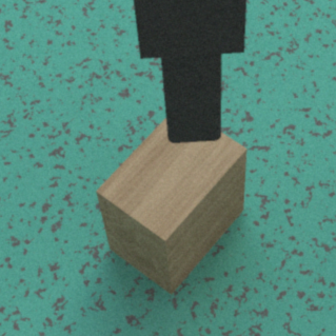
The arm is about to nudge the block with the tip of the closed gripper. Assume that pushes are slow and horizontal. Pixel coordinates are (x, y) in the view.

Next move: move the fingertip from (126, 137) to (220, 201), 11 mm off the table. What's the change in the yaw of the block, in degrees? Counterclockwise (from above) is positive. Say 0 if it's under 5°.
-61
